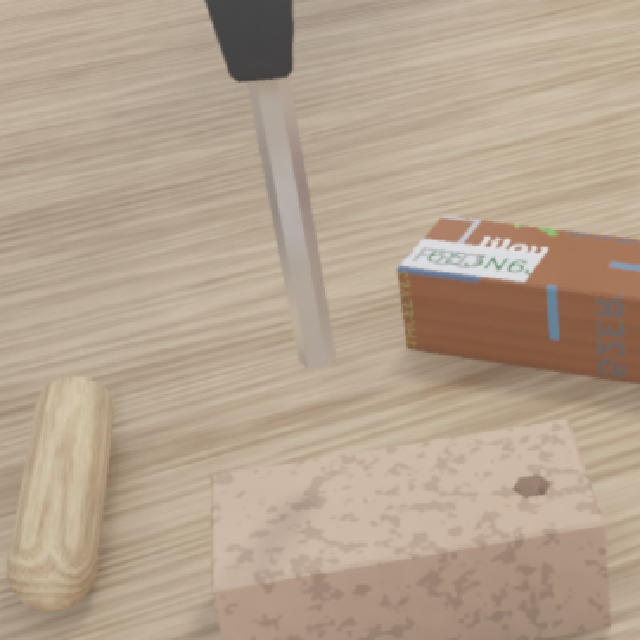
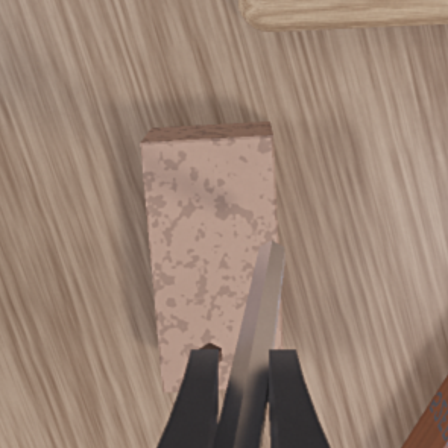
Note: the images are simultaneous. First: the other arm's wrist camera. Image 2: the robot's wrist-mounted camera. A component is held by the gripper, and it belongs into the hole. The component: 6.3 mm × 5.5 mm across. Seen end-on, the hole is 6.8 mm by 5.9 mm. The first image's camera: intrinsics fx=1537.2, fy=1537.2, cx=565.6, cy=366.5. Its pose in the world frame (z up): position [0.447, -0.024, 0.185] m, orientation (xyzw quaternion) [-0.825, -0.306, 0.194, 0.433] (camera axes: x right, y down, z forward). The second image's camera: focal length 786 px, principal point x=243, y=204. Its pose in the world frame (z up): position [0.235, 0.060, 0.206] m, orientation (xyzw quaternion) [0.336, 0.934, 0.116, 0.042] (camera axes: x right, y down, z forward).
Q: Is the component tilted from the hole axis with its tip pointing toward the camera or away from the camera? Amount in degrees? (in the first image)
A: 5° away

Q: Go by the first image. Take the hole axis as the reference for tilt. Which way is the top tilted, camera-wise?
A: Toward the camera.

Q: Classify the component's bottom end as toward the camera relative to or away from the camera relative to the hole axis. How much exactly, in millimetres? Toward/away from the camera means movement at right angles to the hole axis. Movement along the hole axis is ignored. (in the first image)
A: 14.8 mm away

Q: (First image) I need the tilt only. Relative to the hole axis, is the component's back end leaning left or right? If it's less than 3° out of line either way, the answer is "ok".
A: ok

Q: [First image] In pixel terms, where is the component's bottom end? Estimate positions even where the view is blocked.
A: x=317, y=360

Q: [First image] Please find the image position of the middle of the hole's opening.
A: x=531, y=486

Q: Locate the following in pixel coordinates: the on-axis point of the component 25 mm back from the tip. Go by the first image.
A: x=296, y=237

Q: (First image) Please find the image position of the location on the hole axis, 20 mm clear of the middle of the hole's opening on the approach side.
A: x=523, y=390

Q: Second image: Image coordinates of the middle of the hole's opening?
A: x=210, y=354

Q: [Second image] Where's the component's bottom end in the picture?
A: x=272, y=253

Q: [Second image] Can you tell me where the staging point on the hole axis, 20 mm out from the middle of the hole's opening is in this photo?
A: x=206, y=392

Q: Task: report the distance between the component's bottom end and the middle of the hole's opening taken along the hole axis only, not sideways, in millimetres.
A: 21.4

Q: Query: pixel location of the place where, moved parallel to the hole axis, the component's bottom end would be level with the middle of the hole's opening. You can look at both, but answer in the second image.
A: x=269, y=226

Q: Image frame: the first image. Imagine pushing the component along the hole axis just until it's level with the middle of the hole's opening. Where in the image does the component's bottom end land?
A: x=335, y=461

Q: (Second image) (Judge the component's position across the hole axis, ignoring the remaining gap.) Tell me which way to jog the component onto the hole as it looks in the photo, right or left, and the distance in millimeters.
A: Left, 13.9 millimeters

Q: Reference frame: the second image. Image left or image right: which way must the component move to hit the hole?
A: Image left
